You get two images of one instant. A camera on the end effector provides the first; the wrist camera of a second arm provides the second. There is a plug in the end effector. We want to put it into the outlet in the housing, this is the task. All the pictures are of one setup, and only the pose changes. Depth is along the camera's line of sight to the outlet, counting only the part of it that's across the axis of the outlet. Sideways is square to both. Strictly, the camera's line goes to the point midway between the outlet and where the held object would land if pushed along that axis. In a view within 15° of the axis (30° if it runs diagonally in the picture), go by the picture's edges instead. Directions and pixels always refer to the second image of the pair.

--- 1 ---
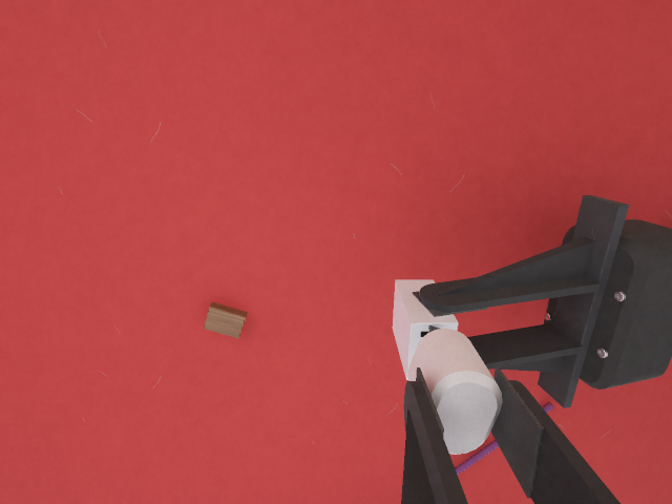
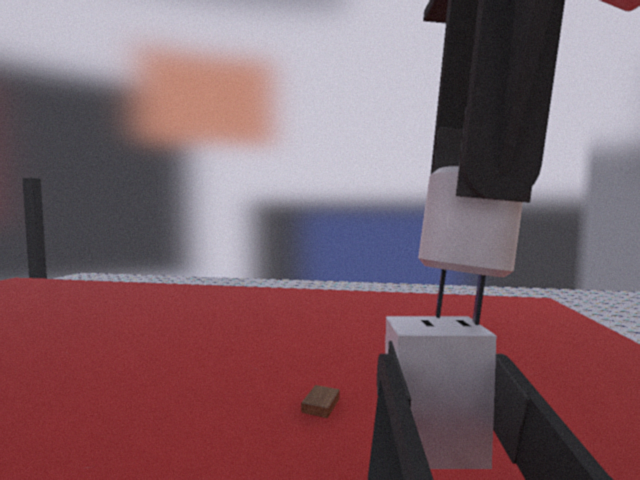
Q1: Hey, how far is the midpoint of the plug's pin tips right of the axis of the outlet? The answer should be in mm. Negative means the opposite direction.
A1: 3.7
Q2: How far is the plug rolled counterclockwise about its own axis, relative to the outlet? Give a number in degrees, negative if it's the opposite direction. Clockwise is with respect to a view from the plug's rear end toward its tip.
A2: -16.5
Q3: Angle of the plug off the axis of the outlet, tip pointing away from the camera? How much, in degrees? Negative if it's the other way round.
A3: -6.0
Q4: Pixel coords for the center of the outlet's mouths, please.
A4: (445, 322)
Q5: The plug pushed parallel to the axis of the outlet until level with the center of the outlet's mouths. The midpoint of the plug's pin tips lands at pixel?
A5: (456, 323)
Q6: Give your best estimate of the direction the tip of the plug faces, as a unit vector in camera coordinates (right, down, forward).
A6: [-0.13, 0.99, 0.00]

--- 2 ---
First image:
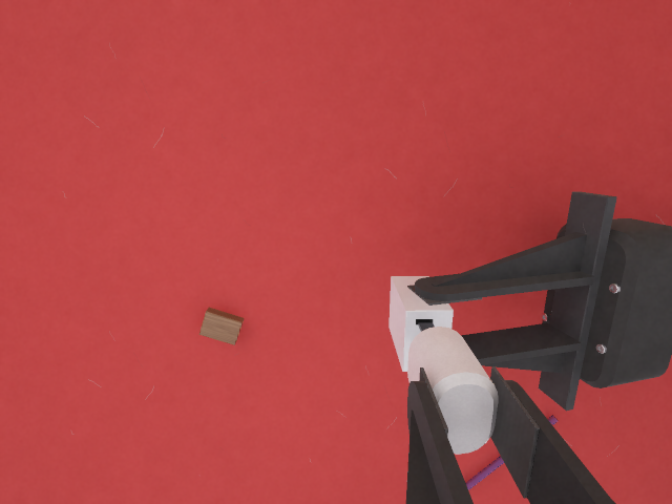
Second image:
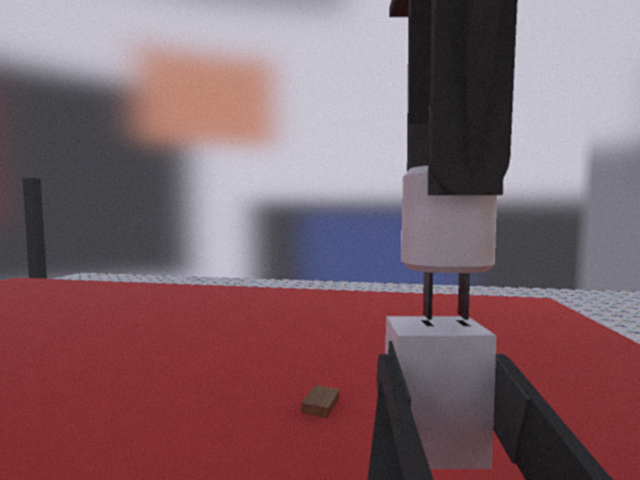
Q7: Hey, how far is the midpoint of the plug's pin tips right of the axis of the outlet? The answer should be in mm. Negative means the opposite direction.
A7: 0.0
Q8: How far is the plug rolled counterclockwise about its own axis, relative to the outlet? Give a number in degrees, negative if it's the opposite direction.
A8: 0.0
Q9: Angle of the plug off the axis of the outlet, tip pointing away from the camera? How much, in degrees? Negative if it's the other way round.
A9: 0.0
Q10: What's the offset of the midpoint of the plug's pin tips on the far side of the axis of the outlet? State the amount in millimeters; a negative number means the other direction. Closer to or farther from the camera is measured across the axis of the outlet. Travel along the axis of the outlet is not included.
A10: 0.0
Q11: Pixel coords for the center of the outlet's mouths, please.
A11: (445, 322)
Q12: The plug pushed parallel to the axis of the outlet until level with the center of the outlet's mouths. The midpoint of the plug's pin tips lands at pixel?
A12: (445, 322)
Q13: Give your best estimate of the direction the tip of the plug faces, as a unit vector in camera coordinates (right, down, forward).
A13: [0.00, 1.00, 0.07]

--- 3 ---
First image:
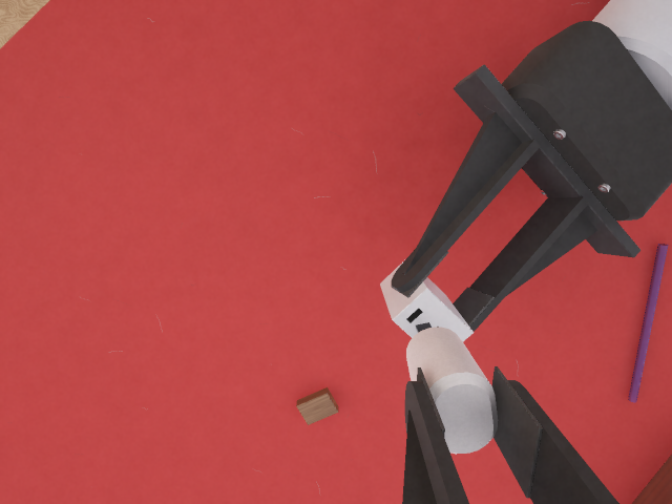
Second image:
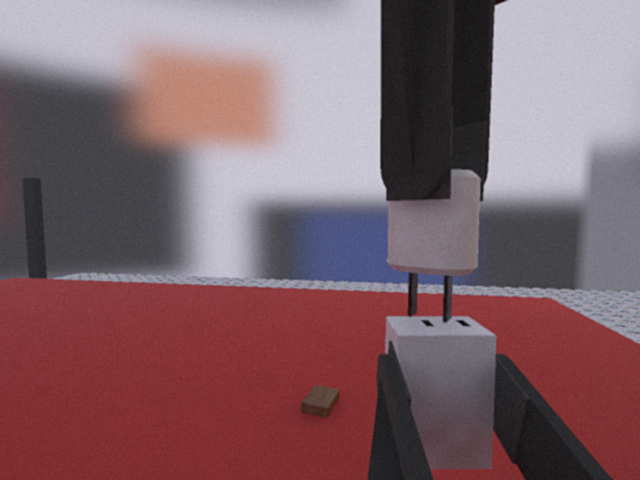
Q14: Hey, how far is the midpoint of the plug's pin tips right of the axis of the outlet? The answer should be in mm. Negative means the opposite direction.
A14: -5.5
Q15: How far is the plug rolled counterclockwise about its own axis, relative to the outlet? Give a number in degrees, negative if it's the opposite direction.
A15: -33.9
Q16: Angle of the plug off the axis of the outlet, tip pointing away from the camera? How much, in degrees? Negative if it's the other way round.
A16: 0.1
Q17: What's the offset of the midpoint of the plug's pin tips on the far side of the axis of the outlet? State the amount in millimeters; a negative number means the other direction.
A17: 2.5
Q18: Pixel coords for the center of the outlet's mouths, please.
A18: (445, 322)
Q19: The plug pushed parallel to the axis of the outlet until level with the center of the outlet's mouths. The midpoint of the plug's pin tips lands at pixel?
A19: (429, 319)
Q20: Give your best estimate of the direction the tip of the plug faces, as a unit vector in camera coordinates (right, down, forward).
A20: [0.00, 1.00, 0.07]

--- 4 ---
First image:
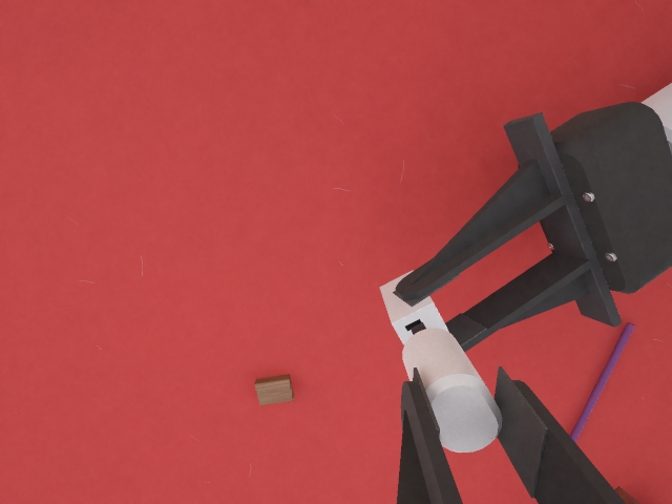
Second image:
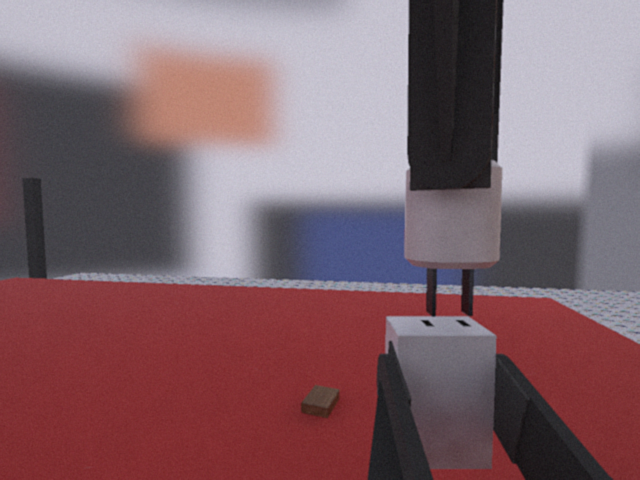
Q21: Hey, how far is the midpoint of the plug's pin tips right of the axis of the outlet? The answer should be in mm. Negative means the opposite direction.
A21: 1.1
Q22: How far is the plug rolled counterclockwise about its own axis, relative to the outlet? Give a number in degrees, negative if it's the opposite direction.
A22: 1.4
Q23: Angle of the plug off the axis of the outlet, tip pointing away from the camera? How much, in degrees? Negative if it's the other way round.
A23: 0.5
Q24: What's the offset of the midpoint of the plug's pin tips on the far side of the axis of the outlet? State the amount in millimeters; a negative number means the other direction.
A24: -1.1
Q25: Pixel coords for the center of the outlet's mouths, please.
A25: (445, 322)
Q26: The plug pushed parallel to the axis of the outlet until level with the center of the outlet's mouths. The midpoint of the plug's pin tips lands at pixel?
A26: (448, 324)
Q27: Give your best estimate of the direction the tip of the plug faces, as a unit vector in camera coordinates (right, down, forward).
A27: [0.00, 1.00, 0.08]
